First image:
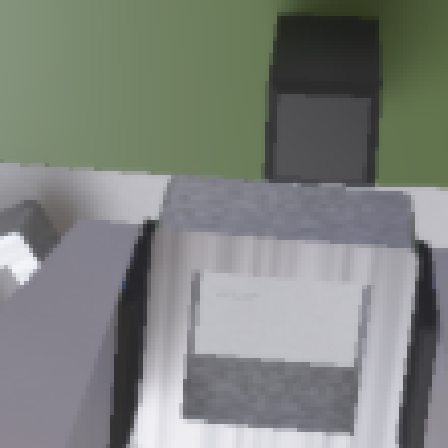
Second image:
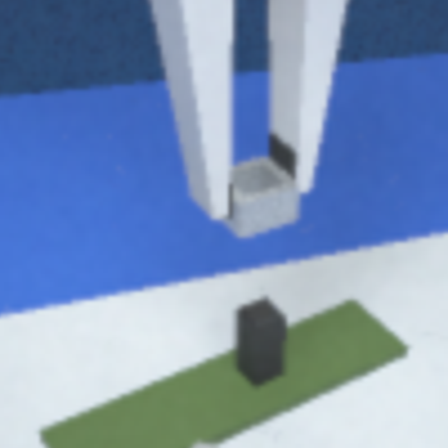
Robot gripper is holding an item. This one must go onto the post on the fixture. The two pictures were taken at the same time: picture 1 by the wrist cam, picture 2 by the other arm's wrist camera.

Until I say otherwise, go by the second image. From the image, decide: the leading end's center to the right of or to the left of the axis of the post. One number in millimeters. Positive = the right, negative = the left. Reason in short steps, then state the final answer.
Leading end at [253, 213], post at [260, 309]
Gap along the axis ≈ 35.6 mm
Pushed straight on, it lands at [253, 312]
Its miss has a component of 6.7 px to the left
Scale that way ≈ 3.32 px/mm
Offset = 6.7 / 3.32 = 2.0 mm
Answer: -2.0
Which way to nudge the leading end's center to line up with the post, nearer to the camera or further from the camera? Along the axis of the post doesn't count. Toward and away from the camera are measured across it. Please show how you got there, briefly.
The second image: leading end at [253, 213], post at [260, 309]
The first image: leading end at [281, 291], post at [321, 137]
Let g be the gap along the axis, d the offset away from the second image's camera, and s the offset to the right in the second image
s ≈ -2.0 mm
In the second image it looks 27.1 mm out along the axis: 0.79 g + 0.62 d = 27.1
In the first image it looks 12.7 mm out along the axis: 0.35 g - 0.79 d + 0.5 s = 12.7
Solving: g = 35.6 mm, d = -1.6 mm
Answer: Further
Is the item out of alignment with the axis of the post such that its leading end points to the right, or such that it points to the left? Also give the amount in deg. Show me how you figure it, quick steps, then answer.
Leading end at [253, 213]
10 mm back along its center line: [253, 183]
If it were straight, that would be at [253, 183]
The difference has a component of 0.0 px to the left
At about 3.57 px/mm, that's 0.0 / 3.57 = 0.0 mm
Its back end leans asin(0.0 / 10) = 0° that way
Answer: 0°
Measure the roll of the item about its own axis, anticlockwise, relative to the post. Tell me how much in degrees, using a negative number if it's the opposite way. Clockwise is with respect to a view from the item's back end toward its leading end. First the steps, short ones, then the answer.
Across its leading end, its midline runs from [223, 223] to [282, 204]
Matched to the post, that would run from [224, 223] to [281, 203]
So it's rolled about 2° clockwise
Answer: -2
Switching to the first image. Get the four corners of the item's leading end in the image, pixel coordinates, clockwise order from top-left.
[168, 171], [414, 191], [389, 402], [152, 381]
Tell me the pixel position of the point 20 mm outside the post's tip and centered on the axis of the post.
[317, 215]
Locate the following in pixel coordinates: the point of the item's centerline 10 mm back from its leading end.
[275, 347]
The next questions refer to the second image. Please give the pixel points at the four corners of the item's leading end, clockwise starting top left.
[207, 207], [265, 189], [299, 220], [240, 239]
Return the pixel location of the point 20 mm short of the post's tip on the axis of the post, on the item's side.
[260, 255]
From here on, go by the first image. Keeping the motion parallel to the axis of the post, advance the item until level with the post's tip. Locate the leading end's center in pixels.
[295, 139]
